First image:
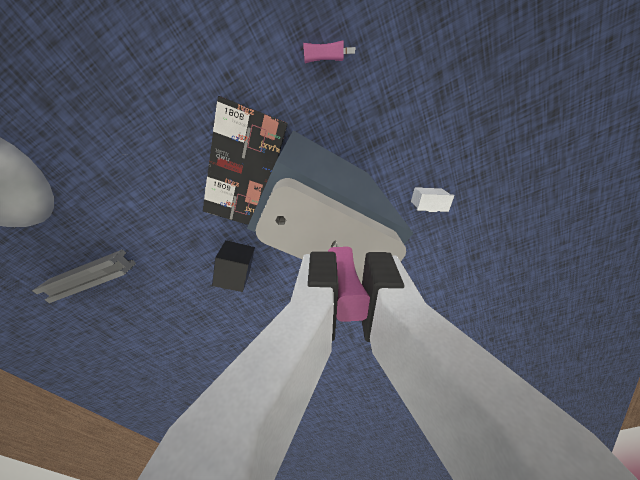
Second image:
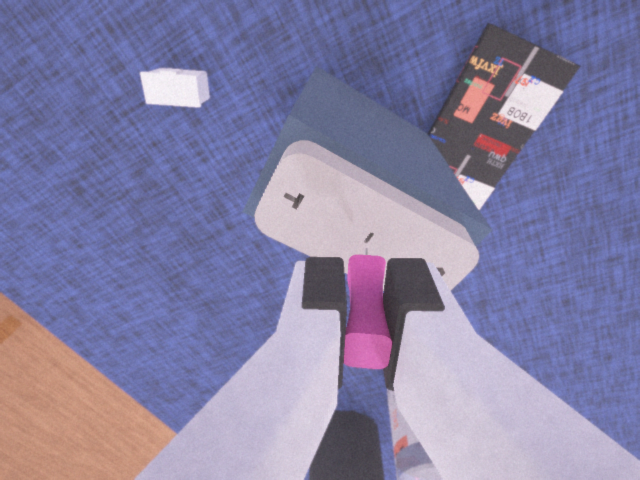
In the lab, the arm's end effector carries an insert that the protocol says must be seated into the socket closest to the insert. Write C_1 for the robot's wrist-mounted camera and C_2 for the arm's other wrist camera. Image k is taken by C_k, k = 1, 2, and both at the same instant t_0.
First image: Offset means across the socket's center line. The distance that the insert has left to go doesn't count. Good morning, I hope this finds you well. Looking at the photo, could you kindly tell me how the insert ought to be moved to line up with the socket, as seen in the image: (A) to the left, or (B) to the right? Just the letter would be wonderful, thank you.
A
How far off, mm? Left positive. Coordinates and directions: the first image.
-1.2 mm
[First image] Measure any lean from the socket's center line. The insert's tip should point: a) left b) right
b
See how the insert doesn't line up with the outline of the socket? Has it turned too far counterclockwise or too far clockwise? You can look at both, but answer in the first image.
counterclockwise
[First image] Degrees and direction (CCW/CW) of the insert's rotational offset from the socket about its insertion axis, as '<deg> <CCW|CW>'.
28 CCW
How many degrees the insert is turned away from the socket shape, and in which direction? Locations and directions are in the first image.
28° counterclockwise
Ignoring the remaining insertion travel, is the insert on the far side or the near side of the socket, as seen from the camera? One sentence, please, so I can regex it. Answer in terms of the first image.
It is on the near side.
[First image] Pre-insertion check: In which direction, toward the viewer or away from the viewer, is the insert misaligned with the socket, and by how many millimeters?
Toward the viewer, 1.6 mm
